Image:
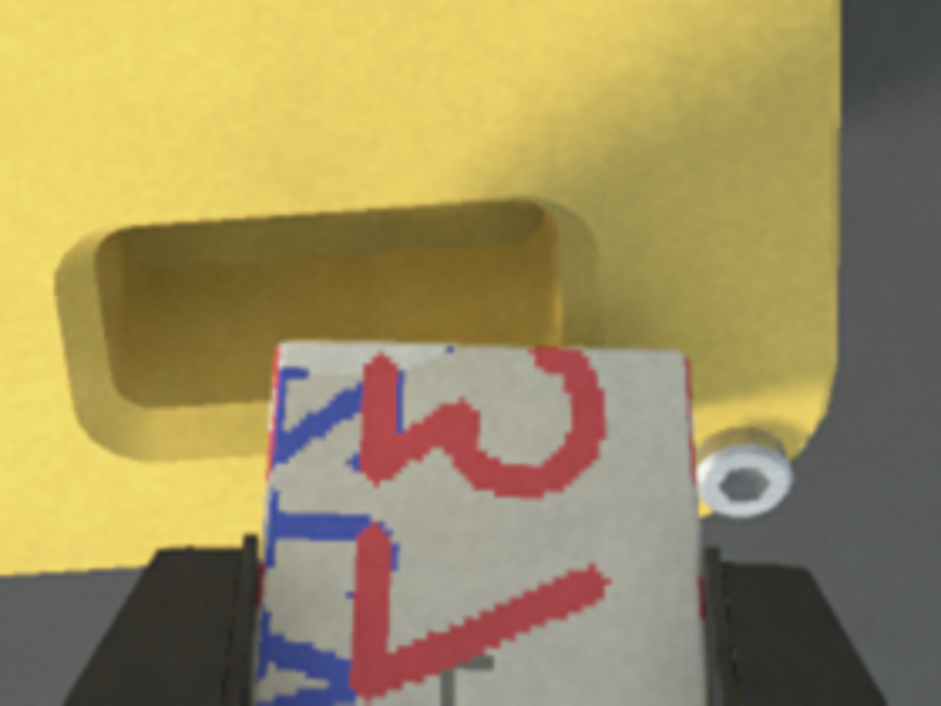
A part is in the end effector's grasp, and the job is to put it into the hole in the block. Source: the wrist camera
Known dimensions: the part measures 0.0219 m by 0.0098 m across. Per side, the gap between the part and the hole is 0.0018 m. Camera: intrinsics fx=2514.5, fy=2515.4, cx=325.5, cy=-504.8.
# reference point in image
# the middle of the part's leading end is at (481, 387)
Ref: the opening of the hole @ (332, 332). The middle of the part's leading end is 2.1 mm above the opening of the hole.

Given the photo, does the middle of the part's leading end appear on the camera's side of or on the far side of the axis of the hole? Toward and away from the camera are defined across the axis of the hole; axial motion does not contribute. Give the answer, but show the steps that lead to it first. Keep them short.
Leading end at (481, 387), hole at (332, 332)
Gap along the axis ≈ 2.1 mm
Pushed straight in, it lands at (478, 359)
Its miss has a component of 33.8 px away from the camera
Scale that way ≈ 13.85 px/mm
Offset = 33.8 / 13.85 = 2.4 mm
Answer: far side

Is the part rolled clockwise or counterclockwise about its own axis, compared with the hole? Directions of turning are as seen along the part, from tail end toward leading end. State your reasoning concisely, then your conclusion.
Across its leading end, its midline runs from (289, 382) to (675, 392)
Matched to the hole, that would run from (289, 386) to (675, 388)
So it's rolled about 3° clockwise
Answer: clockwise

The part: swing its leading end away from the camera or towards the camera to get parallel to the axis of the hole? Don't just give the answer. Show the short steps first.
Leading end at (481, 387)
10 mm back along its center line: (480, 568)
If it were straight, that would be at (494, 536)
The difference has a component of 38.1 px away from the camera
At about 14.19 px/mm, that's 38.1 / 14.19 = 2.7 mm
Its tail end leans asin(2.7 / 10) = 16° that way, so its leading end points towards the camera
Answer: away

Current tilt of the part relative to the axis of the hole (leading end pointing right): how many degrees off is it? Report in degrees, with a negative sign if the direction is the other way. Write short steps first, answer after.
Leading end at (481, 387)
10 mm back along its center line: (480, 568)
If it were straight, that would be at (494, 536)
The difference has a component of 15.5 px left
At about 19.7 px/mm, that's 15.5 / 19.7 = 0.8 mm
Its tail end leans asin(0.8 / 10) = 5° that way, so its leading end points right
Answer: +5

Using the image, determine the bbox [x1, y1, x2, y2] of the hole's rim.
[85, 221, 569, 439]

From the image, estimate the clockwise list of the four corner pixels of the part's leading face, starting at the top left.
(285, 339), (679, 349), (671, 434), (292, 423)

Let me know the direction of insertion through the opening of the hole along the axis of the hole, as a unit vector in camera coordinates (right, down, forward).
[-0.01, -0.43, 0.90]

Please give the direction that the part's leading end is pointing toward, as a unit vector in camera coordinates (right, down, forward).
[0.05, -0.66, 0.75]
